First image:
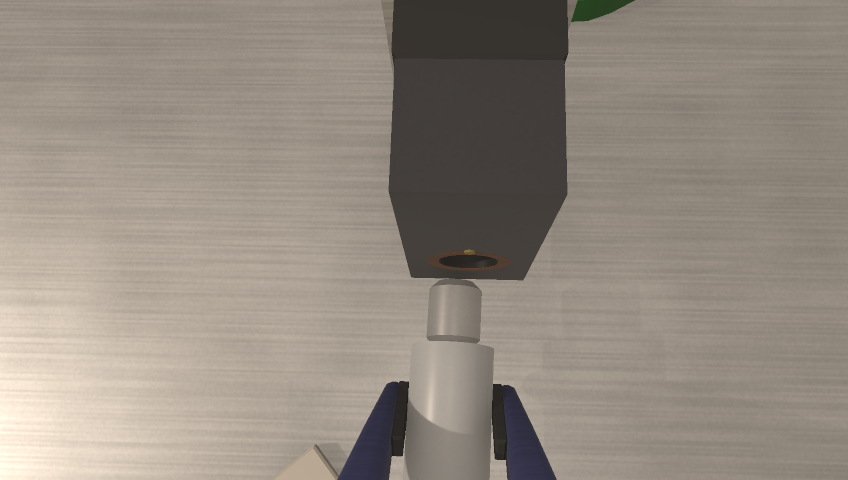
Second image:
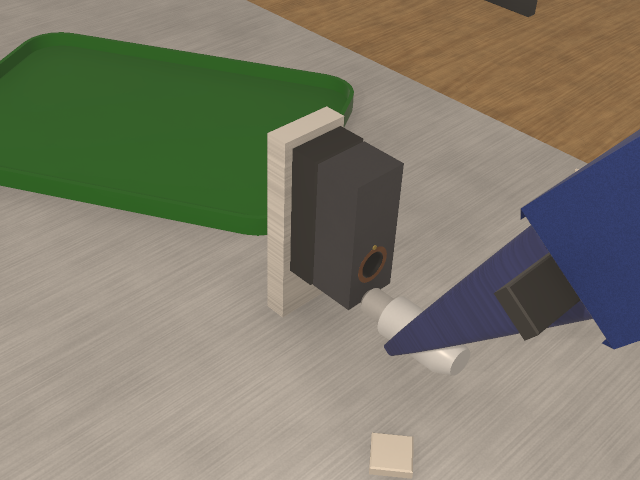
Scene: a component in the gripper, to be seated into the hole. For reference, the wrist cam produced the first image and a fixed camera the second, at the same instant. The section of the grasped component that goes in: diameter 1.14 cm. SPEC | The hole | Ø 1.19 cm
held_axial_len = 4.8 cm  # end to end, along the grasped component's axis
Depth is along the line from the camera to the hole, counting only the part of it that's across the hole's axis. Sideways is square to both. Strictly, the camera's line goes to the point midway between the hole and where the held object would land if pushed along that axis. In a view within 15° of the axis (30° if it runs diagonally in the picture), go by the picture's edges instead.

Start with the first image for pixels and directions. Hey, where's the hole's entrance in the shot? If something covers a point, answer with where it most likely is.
(468,261)
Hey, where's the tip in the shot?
(455,282)
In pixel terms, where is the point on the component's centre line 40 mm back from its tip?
(446,476)
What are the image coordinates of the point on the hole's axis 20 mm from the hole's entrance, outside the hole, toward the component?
(466,364)
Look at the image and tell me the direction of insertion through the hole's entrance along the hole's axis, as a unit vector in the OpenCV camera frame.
[0.03, -0.97, 0.25]
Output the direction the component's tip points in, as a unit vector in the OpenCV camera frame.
[0.06, -0.96, 0.28]
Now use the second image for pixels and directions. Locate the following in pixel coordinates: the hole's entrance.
(372,264)
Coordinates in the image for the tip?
(368,298)
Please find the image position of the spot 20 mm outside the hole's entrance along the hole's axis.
(410,289)
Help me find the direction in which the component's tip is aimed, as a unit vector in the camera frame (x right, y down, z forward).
[-0.68, -0.45, 0.58]
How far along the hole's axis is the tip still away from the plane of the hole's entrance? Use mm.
1.2 mm
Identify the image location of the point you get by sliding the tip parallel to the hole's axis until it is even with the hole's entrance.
(365,296)
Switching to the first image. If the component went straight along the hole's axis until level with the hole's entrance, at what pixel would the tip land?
(456,277)
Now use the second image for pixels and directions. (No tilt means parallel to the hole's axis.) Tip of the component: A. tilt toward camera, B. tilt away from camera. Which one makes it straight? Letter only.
A
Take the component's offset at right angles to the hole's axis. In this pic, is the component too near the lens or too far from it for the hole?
Too far
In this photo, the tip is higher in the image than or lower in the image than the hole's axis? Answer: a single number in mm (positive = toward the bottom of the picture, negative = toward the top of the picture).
12.1
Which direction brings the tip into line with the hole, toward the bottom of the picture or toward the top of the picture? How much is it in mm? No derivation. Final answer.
Up, 12.1 mm
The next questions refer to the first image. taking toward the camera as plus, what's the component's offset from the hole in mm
-15.6 mm
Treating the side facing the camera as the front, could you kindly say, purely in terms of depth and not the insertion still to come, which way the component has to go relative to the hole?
Toward the front
